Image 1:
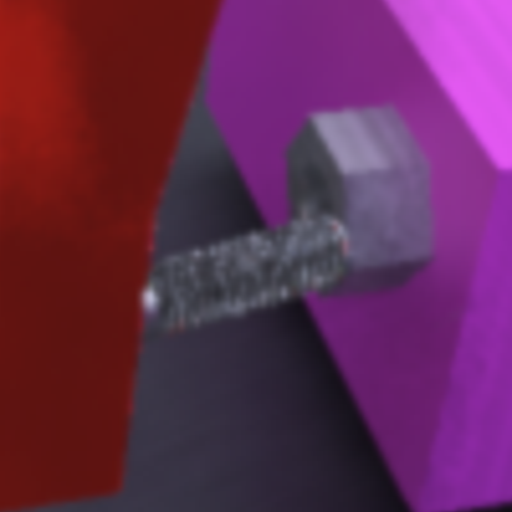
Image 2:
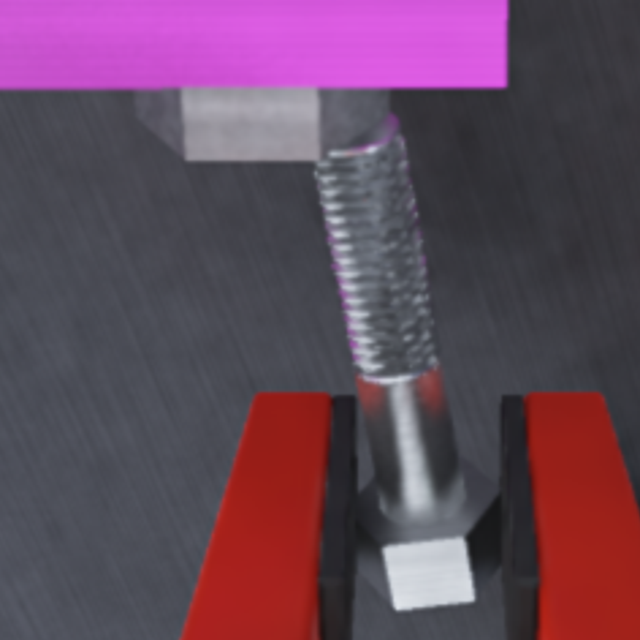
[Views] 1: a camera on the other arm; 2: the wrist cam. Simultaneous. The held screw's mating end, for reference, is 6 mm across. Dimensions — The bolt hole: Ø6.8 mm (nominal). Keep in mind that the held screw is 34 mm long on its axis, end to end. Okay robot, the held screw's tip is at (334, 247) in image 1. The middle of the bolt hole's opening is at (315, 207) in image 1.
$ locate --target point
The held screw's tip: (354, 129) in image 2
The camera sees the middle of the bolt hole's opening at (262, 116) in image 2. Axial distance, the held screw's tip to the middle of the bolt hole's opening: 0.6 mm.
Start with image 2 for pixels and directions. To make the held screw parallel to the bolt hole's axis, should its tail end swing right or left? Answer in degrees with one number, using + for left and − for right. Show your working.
Leading end at (354, 129)
30 mm back along its center line: (427, 520)
If it were straight, that would be at (363, 539)
The difference has a component of 65.2 px right
At about 14.59 px/mm, that's 65.2 / 14.59 = 4.5 mm
Its tail end leans asin(4.5 / 30) = 9° that way, so its leading end points left
Answer: 9
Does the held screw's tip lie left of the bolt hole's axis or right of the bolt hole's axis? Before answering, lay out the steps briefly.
Leading end at (354, 129), bolt hole at (262, 116)
Gap along the axis ≈ 0.6 mm
Pushed straight in, it lands at (354, 120)
Its miss has a component of 91.8 px right
Scale that way ≈ 16.45 px/mm
Offset = 91.8 / 16.45 = 5.6 mm
Answer: right
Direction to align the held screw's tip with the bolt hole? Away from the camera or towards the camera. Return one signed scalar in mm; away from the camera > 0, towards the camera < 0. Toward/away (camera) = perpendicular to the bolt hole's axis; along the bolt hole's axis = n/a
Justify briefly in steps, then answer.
Image 2: leading end at (354, 129), bolt hole at (262, 116)
Image 1: leading end at (334, 247), bolt hole at (315, 207)
Let g be the gap along the axis, d the offset away from image 2's camera, and s the offset to the right in image 2
s ≈ 5.6 mm
In image 2 it looks 1.0 mm out along the axis: 0.93 g - 0.37 d + 0.01 s = 1.0
In image 1 it looks 3.3 mm across the axis (down is positive): 0.69 d + 0.72 s = 3.3
Solving: g = 0.6 mm, d = -1.1 mm
Answer: 1.1
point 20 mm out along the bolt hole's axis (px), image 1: (80, 239)
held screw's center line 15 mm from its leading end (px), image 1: (163, 298)
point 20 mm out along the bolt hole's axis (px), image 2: (275, 400)
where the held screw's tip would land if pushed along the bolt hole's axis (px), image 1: (340, 246)
